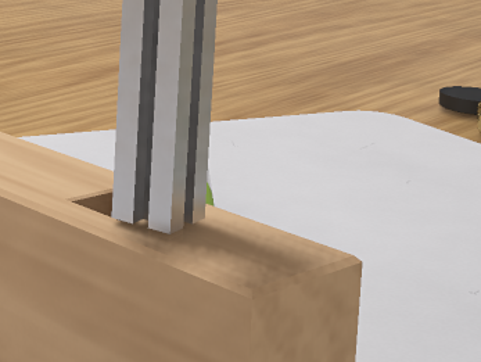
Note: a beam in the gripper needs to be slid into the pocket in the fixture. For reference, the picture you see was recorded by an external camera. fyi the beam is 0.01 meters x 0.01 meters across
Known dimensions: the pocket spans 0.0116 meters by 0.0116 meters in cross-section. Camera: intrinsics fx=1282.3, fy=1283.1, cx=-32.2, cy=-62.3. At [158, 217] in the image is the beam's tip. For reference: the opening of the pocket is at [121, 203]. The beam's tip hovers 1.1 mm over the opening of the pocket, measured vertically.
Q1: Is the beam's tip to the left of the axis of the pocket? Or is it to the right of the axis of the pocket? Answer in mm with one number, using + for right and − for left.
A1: 5.7
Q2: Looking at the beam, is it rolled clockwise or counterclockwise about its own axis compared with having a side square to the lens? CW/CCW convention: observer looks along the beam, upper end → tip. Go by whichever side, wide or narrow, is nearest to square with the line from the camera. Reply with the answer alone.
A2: Clockwise
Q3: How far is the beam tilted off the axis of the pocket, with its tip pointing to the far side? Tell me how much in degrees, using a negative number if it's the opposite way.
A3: 0
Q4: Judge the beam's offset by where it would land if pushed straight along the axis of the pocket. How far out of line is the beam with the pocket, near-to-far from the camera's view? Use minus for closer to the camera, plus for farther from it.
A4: -9.0 mm
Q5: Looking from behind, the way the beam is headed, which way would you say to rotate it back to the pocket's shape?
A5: Clockwise.
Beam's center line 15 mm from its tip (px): [163, 119]
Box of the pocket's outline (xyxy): [68, 187, 174, 220]
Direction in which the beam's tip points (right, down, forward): [-0.04, 0.99, 0.11]
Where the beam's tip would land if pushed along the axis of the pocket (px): [158, 224]
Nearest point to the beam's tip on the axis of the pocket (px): [121, 196]
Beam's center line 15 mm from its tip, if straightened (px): [163, 119]
